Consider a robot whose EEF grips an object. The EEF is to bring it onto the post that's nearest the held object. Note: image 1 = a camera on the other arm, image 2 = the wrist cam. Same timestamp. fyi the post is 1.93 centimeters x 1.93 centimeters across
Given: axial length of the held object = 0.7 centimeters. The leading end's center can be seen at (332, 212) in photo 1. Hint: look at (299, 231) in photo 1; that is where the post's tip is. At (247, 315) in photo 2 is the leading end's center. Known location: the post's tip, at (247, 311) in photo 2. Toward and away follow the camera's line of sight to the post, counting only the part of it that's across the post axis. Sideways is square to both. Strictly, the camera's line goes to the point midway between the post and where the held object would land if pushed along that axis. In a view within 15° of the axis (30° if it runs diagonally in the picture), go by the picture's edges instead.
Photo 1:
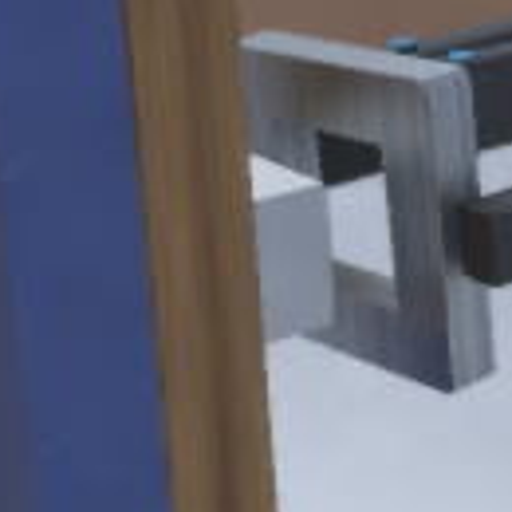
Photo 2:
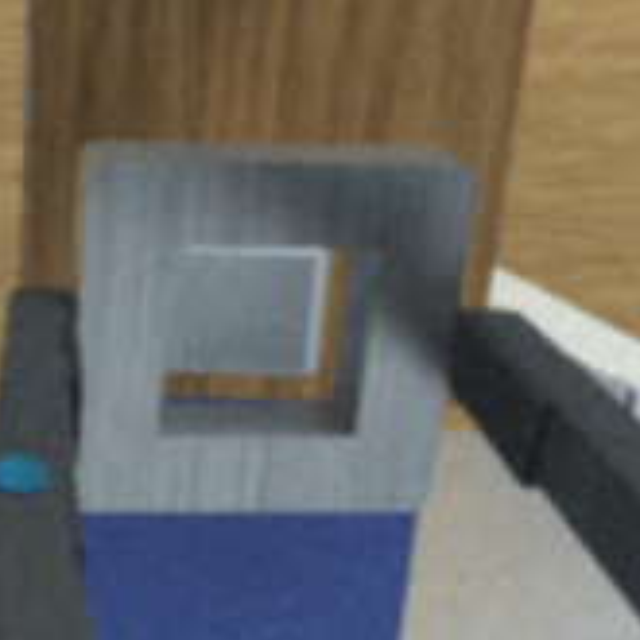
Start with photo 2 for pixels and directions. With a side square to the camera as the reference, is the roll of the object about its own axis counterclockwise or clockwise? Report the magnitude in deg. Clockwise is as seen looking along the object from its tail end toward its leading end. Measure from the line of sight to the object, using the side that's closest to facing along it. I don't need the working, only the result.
36° clockwise
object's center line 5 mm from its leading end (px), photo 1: (361, 201)
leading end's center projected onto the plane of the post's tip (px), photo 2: (239, 297)
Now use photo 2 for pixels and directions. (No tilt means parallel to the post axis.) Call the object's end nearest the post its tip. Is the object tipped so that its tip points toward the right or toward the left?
Its tip points toward the left.
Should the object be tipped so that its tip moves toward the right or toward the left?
Its tip should move toward the right.
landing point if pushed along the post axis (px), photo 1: (303, 220)
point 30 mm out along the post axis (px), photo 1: (475, 181)
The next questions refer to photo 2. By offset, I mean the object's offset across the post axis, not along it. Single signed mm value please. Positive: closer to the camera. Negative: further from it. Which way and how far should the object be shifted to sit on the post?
-2.2
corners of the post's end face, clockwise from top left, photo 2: (188, 252), (317, 255), (305, 369), (180, 364)
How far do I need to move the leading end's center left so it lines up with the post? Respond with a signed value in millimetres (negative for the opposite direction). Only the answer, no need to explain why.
-0.3
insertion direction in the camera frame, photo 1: [-0.84, 0.21, -0.50]
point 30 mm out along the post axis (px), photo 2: (310, 458)
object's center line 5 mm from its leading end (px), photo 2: (260, 335)
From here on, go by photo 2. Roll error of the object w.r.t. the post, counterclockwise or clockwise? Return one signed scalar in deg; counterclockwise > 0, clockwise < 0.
-1
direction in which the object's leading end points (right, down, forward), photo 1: [-0.78, 0.26, -0.57]
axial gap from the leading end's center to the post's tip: 4.8 mm
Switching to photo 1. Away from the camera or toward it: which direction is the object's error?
Toward the camera.
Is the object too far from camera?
No
